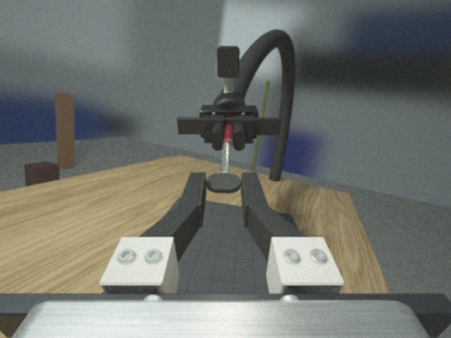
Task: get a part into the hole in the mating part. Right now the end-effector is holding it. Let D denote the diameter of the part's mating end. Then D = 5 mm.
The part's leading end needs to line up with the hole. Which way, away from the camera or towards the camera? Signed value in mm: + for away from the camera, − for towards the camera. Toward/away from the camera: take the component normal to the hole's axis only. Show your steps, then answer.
Tip at (226, 145), hole at (228, 144)
Gap along the axis ≈ 68.9 mm
Pushed straight in, it lands at (227, 114)
Its miss has a component of 30.0 px towards the camera
Scale that way ≈ 1.01 px/mm
Offset = 30.0 / 1.01 = 29.7 mm
Answer: 29.7
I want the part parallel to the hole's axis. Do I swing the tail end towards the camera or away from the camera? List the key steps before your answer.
Tip at (226, 145)
30 mm back along its center line: (224, 174)
If it were straight, that would be at (225, 168)
The difference has a component of 6.3 px away from the camera
At about 1.57 px/mm, that's 6.3 / 1.57 = 4.0 mm
Its tail end leans asin(4.0 / 30) = 8° that way, so its tip points towards the camera
Answer: towards
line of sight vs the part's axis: 32 degrees
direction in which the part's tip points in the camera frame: [0.04, -0.61, 0.79]
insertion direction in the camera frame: [0.02, -0.50, 0.87]
